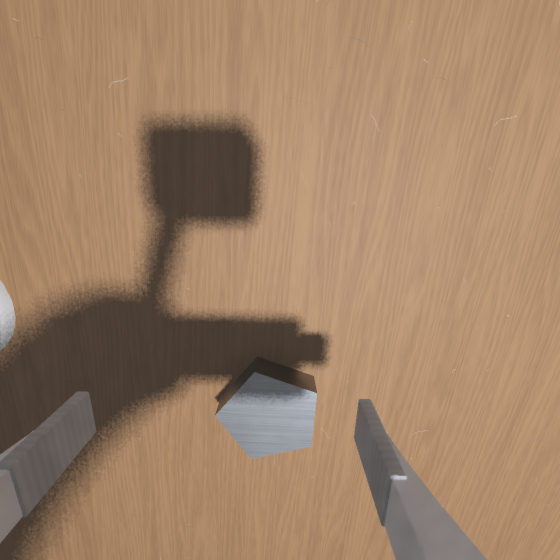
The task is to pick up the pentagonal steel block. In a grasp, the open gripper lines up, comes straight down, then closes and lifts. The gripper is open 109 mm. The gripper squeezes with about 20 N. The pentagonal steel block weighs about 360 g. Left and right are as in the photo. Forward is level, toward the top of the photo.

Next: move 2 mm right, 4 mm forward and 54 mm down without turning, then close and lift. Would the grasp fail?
Yes

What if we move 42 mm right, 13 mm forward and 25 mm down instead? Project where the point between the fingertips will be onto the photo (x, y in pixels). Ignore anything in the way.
[318, 355]

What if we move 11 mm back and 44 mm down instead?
[241, 374]
